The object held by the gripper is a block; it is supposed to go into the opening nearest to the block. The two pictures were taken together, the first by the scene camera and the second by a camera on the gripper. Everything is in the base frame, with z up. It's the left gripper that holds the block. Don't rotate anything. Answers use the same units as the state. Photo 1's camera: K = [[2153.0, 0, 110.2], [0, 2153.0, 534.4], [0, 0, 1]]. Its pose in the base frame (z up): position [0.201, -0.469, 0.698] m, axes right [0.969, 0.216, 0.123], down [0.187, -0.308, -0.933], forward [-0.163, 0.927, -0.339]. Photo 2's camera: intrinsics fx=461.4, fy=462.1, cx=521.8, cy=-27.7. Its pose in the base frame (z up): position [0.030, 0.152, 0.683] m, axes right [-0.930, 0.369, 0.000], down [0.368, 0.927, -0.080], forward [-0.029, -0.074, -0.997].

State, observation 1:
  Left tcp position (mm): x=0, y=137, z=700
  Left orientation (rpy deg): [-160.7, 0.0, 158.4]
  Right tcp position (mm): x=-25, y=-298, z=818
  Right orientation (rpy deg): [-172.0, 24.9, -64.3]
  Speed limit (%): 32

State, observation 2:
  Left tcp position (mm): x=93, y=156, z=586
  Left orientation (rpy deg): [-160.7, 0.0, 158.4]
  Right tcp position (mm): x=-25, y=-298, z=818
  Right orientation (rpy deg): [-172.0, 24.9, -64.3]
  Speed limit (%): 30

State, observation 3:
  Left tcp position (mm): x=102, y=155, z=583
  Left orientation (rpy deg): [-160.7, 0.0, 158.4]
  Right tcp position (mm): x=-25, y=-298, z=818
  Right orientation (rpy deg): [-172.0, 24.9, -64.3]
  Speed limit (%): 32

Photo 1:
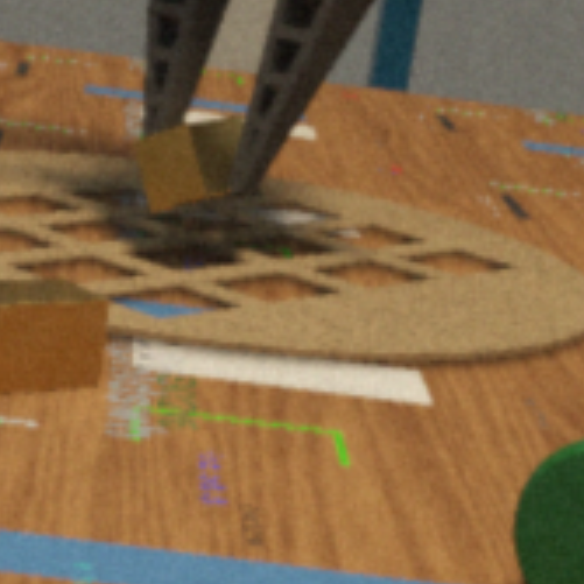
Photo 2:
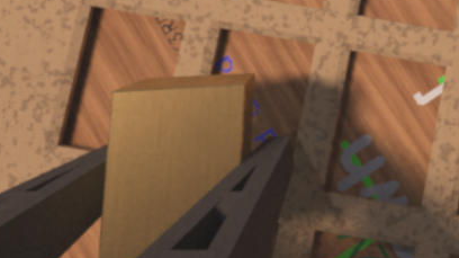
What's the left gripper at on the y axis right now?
155 mm
